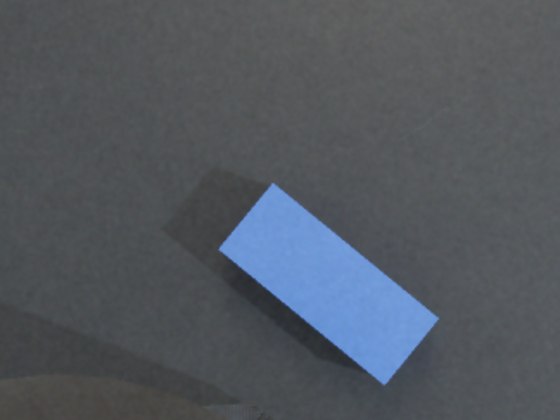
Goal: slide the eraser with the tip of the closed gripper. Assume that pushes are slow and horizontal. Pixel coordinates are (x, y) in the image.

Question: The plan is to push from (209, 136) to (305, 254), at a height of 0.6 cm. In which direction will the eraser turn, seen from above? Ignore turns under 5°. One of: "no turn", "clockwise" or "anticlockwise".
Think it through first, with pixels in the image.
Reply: In the image, it goes mostly down.
The center of mass is at (329, 283).
The push's line passes through the center of mass.
Pushing down, through the center of mass, slides it with almost no turn.
Answer: no turn
